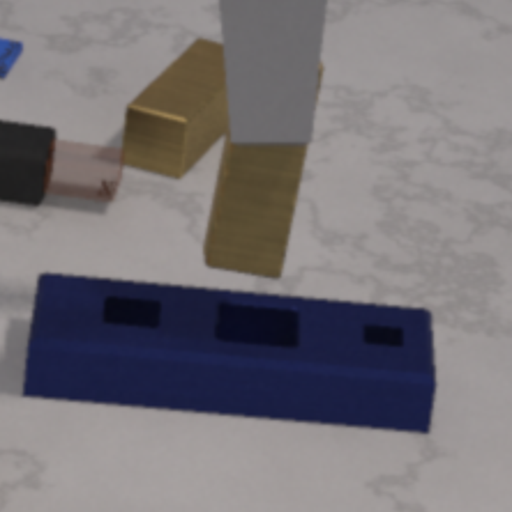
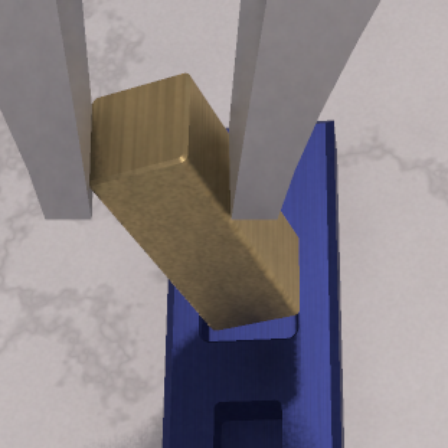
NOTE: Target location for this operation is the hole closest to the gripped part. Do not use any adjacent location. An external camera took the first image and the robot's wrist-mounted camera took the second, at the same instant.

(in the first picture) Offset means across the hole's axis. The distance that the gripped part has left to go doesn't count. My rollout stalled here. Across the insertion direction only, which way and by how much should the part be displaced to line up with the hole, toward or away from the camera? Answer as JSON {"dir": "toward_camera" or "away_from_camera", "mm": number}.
{"dir": "away_from_camera", "mm": 3.0}
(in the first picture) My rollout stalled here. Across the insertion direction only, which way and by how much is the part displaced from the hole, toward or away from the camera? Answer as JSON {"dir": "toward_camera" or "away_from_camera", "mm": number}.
{"dir": "toward_camera", "mm": 3.0}
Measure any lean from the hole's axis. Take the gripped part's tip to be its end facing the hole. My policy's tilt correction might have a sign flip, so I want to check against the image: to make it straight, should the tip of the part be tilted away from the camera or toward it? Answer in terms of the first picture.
The tip should be tilted away from the camera.
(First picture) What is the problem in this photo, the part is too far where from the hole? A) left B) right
A
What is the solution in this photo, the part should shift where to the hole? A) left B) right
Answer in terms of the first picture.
B
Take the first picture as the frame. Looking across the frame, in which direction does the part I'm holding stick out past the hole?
To the left.
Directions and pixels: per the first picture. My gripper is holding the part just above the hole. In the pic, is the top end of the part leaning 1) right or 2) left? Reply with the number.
1
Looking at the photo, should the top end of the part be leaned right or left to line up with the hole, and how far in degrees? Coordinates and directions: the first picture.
Left, 4°
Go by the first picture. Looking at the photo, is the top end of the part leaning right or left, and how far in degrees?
Right, 4°
